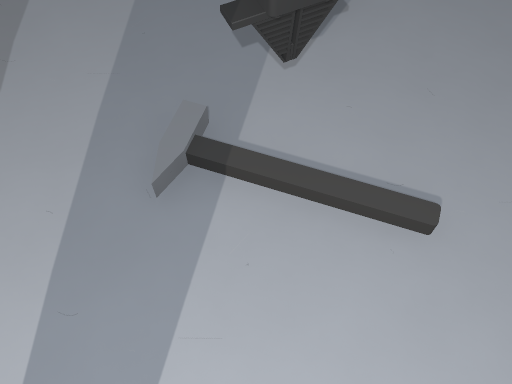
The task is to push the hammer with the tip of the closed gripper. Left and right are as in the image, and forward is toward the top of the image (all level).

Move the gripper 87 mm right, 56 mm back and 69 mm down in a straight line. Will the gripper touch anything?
No.
